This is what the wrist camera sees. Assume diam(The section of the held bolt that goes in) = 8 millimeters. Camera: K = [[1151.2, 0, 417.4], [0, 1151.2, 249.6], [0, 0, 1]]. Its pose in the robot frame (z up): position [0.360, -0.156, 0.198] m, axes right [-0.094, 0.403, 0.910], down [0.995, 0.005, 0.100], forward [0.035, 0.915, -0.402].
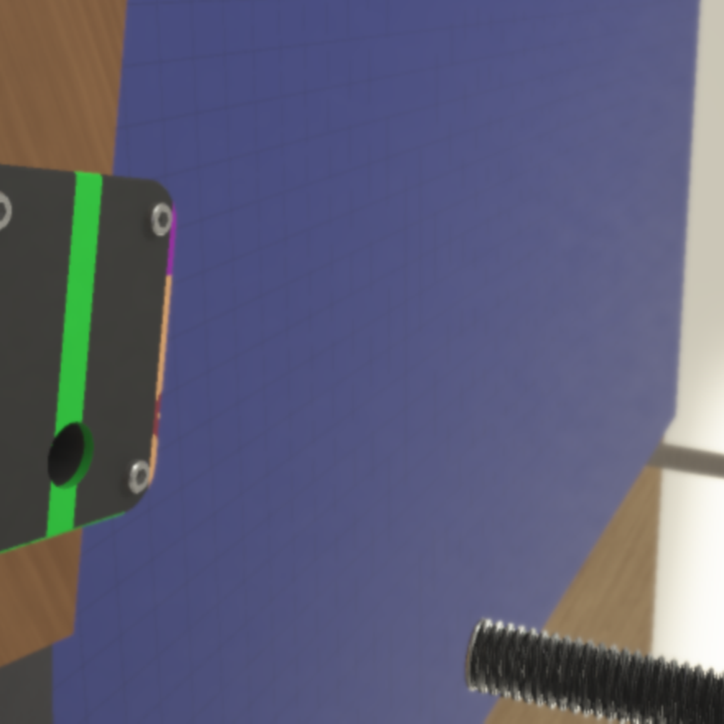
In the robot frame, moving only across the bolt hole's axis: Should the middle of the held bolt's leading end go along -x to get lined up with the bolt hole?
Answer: yes
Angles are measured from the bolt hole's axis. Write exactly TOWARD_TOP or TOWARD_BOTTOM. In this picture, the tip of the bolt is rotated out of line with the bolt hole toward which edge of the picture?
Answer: TOWARD_BOTTOM
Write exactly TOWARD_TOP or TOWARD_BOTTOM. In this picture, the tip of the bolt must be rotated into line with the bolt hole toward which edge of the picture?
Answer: TOWARD_TOP
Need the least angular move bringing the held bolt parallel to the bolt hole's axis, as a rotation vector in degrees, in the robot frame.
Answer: [3, 1, 0]
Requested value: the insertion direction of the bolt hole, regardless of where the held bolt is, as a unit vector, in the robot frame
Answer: [0.00, 0.00, -1.00]
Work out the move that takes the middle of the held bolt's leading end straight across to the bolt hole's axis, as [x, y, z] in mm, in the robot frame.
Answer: [-12.0, 0.5, 0.0]
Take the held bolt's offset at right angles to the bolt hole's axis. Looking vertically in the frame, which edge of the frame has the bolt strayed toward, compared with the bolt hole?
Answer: The bottom edge
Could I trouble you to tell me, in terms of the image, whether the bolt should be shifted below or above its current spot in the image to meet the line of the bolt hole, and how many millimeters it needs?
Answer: Above, 11 mm
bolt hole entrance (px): [71, 455]
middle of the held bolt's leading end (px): [475, 653]
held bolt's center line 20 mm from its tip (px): [656, 692]
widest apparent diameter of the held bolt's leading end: 73 px
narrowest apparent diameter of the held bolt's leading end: 18 px
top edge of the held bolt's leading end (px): [481, 617]
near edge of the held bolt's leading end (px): [465, 652]
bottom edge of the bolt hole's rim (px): [60, 488]
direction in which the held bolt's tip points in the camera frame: [-0.93, -0.08, 0.35]
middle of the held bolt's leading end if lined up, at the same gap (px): [487, 545]
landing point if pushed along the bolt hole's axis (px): [60, 546]
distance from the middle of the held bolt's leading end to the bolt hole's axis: 12 mm
